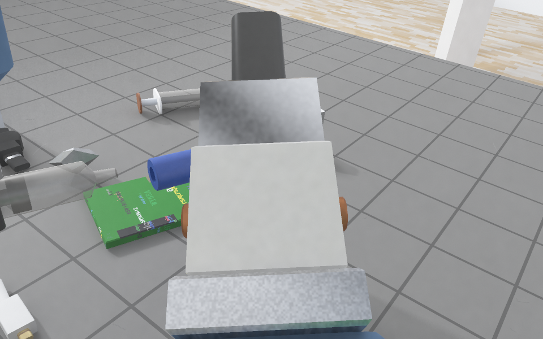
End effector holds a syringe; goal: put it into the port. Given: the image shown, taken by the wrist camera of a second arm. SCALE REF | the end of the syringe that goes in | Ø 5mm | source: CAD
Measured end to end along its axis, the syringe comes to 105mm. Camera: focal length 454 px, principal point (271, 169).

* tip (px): (116, 172)

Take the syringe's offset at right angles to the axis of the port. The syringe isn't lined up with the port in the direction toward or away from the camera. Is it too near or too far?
Too far

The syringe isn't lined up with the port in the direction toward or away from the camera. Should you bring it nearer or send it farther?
Nearer
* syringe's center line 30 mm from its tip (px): (32, 191)
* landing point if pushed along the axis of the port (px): (146, 165)
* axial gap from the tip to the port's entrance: 12.0 mm
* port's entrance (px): (152, 175)

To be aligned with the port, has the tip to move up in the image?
no
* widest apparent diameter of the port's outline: 17 px
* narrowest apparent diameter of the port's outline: 4 px
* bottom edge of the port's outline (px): (154, 183)
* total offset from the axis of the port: 7.6 mm
